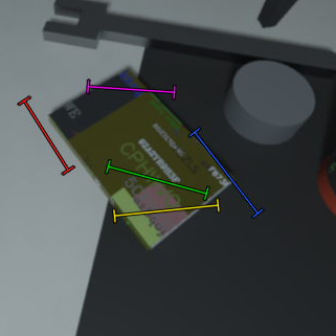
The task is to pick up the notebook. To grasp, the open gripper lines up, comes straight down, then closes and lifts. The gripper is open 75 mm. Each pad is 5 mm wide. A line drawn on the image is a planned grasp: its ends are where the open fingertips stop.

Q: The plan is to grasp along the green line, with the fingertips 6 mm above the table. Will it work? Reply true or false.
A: false
